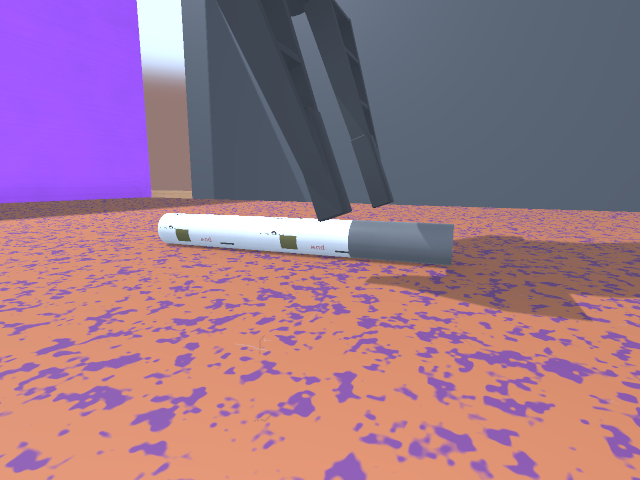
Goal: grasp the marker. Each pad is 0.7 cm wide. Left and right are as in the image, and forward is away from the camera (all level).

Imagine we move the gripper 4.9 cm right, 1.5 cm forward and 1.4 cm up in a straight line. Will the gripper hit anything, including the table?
No
